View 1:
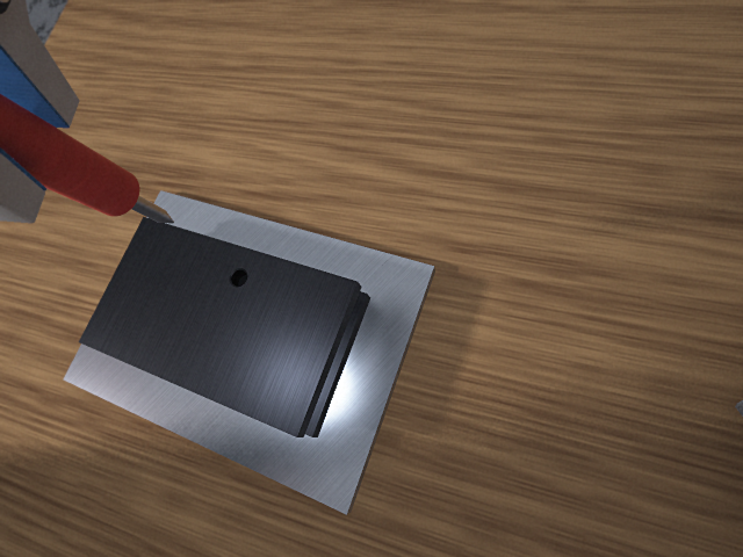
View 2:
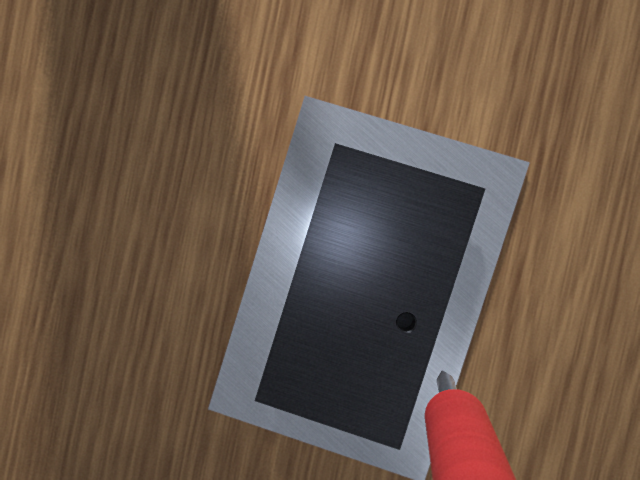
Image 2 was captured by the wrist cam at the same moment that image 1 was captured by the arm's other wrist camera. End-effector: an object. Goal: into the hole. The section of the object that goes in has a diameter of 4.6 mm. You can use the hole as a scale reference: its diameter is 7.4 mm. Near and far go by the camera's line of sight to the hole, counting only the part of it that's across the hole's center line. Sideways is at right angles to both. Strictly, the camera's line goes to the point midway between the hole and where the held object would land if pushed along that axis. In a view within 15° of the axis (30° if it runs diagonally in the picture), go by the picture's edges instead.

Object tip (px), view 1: (173, 222)
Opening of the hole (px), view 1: (238, 277)
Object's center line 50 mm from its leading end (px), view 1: (44, 154)
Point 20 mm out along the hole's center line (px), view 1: (213, 261)
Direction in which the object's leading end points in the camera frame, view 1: [0.16, 0.17, 0.97]
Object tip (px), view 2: (442, 371)
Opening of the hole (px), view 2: (406, 322)
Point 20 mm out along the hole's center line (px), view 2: (415, 334)
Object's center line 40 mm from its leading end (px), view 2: (465, 455)
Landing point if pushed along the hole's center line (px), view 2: (411, 330)
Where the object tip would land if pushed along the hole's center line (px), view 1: (245, 272)

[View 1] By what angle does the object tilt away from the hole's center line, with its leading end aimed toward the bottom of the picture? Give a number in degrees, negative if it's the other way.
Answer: -5

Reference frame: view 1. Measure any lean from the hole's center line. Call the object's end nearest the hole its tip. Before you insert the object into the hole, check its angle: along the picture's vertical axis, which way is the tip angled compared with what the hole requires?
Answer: Up

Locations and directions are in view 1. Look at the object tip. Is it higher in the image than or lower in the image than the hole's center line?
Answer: Higher

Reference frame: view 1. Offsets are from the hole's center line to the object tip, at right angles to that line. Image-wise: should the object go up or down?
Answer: Down

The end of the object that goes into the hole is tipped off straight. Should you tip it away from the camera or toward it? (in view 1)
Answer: toward

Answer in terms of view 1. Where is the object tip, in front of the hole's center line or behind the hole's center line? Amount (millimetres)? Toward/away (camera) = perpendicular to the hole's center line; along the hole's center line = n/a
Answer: In front, 1.5 mm

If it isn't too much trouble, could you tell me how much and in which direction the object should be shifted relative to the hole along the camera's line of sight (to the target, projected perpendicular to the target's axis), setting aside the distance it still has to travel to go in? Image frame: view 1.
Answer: 1.5 mm away from the camera

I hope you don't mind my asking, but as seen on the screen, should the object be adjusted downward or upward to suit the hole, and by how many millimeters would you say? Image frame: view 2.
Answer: Upward, 3.1 mm

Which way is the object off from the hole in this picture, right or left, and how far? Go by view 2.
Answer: Right, 2.1 mm
